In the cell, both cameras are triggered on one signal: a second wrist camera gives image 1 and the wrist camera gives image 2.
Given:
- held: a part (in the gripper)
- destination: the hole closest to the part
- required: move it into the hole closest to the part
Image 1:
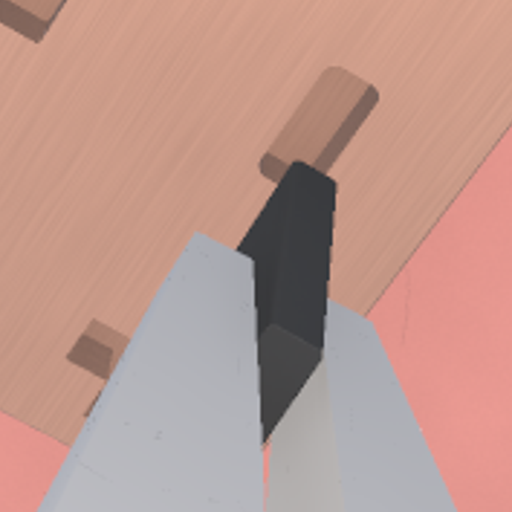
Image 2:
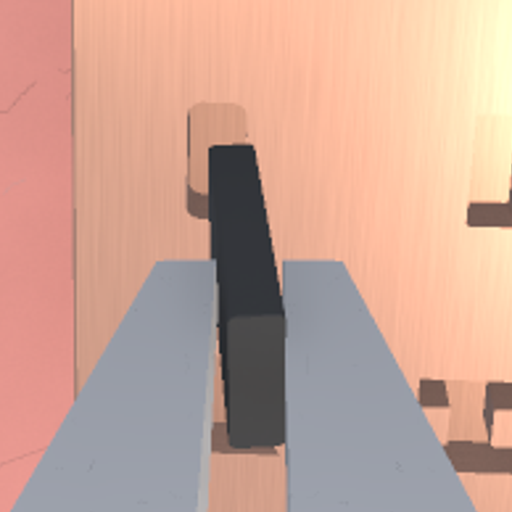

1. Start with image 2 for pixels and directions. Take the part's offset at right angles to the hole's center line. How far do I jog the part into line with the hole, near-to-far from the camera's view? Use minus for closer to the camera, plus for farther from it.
+4.5 mm

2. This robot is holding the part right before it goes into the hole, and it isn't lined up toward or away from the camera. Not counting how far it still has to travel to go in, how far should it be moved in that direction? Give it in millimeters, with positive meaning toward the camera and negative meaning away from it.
-4.5 mm

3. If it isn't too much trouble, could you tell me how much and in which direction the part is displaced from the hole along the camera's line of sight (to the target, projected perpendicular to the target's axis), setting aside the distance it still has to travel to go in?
4.5 mm toward the camera

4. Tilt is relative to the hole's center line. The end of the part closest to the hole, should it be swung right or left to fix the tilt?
It should be swung right.

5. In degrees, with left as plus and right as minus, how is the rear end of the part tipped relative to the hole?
-5°

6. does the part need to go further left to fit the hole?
yes

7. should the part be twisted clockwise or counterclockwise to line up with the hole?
clockwise

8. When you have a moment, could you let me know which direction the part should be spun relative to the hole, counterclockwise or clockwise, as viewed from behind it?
Clockwise
